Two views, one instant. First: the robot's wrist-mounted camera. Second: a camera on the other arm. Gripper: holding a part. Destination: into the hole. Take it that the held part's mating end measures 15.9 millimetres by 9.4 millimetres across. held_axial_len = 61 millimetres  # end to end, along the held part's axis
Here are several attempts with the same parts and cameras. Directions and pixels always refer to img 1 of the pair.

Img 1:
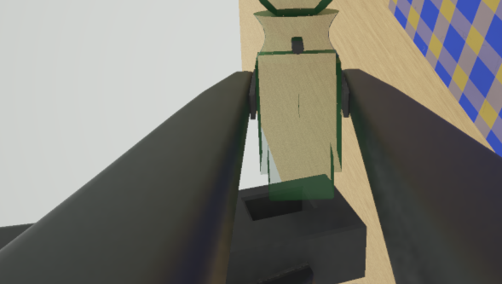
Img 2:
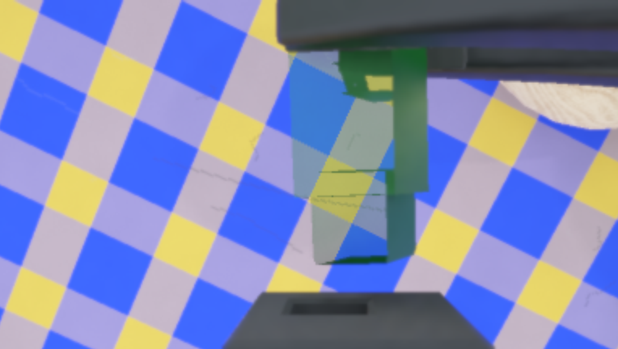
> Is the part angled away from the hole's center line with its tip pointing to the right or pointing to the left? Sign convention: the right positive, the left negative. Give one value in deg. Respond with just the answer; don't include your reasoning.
1

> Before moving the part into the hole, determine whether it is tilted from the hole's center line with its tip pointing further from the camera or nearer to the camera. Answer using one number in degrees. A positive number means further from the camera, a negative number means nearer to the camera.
-2

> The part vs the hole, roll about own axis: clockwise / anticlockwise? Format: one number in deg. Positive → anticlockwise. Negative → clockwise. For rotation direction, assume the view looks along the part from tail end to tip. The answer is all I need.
-17

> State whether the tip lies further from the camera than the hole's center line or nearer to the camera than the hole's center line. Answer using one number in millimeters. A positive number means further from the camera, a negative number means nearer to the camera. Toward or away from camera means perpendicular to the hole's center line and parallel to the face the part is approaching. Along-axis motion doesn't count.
-3.3

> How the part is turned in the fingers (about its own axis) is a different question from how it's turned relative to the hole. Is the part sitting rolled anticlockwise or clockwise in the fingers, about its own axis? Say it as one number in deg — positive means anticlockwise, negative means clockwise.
0

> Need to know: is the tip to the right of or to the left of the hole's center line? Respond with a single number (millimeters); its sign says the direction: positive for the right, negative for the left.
5.8

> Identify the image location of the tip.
[300, 190]

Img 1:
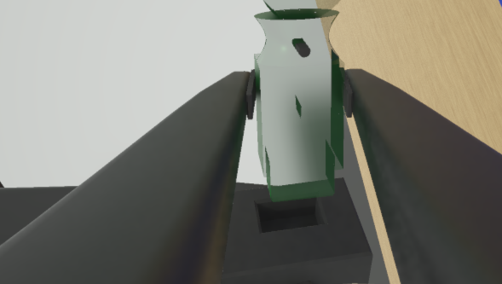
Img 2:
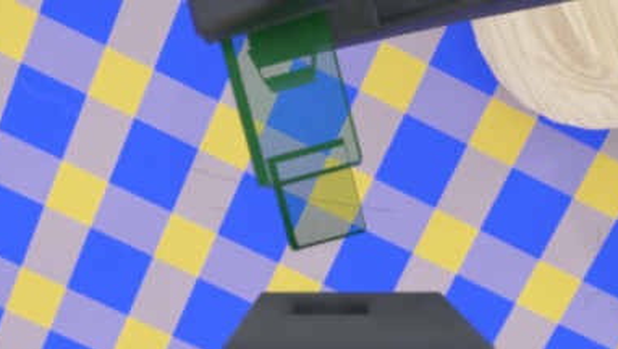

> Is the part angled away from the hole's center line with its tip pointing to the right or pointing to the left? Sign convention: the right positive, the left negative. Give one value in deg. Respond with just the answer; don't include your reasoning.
2

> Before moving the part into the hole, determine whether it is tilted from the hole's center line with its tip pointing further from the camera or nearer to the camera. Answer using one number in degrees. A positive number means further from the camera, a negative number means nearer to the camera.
-15

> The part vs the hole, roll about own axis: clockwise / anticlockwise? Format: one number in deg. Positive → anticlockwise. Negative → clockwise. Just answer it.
-1

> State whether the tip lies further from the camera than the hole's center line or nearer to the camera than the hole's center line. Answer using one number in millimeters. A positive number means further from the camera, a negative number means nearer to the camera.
0.4

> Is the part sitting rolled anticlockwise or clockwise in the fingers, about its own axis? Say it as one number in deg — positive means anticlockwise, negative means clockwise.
9

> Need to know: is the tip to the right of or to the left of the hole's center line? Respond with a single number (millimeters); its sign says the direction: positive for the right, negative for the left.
2.3

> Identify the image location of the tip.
[299, 189]

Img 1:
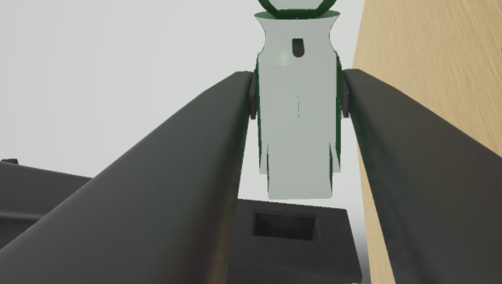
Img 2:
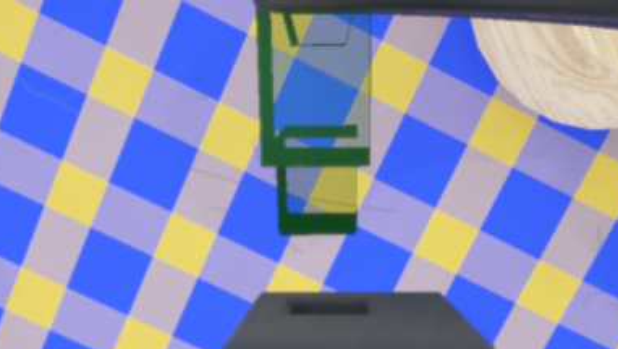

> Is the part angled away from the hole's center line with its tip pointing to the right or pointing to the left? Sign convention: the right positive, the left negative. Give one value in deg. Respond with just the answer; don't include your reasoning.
9

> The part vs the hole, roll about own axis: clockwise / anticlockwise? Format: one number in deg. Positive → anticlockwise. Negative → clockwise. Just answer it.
-1

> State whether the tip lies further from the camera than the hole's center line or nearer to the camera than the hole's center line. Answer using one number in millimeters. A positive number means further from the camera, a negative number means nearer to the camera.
1.5

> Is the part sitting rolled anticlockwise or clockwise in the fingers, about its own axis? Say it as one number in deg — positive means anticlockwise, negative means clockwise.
0

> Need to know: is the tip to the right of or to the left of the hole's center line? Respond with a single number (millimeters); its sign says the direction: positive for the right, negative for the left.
1.9

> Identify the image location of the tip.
[299, 189]

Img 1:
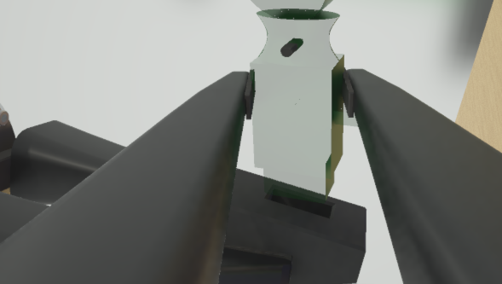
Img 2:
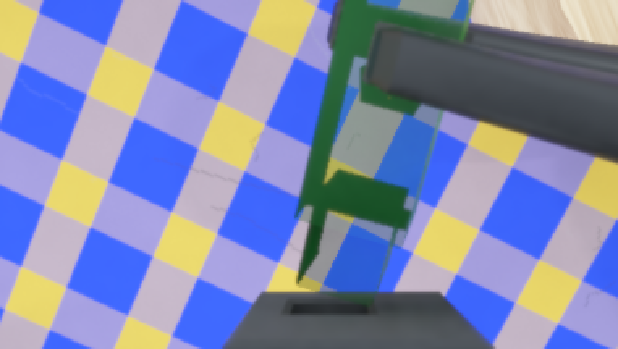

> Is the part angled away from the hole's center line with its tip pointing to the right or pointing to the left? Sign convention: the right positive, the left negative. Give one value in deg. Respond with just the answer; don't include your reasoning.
14

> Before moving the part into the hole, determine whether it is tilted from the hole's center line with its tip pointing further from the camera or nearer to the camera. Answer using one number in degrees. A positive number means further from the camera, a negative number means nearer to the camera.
13

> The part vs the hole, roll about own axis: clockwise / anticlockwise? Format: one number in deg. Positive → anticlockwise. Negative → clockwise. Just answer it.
-8

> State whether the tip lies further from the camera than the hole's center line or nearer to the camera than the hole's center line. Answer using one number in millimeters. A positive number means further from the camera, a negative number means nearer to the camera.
-1.6

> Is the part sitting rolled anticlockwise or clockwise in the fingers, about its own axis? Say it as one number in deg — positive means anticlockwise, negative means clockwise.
-19

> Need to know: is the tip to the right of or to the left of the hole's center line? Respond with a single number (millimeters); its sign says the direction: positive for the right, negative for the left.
-1.1

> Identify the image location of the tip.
[299, 189]

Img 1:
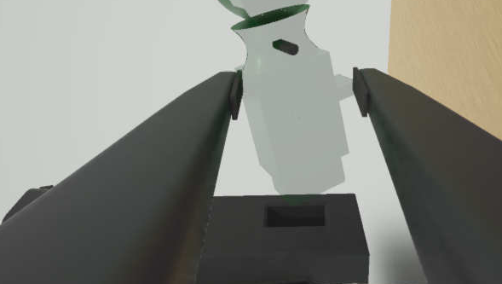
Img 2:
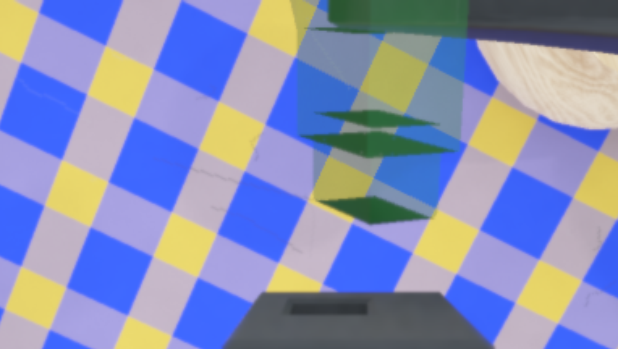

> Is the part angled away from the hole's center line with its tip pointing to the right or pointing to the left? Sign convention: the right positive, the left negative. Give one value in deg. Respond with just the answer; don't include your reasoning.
11

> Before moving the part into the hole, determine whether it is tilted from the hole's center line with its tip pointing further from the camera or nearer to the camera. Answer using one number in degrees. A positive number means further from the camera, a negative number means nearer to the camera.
1

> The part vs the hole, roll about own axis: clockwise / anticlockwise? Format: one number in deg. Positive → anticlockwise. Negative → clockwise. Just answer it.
26

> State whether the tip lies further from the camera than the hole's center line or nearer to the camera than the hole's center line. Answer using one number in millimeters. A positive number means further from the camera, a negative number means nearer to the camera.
-5.3

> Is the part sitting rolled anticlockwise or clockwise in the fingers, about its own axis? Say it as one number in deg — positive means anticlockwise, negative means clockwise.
26

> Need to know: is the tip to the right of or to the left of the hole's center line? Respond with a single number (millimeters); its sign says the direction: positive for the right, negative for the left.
3.8

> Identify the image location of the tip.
[310, 186]
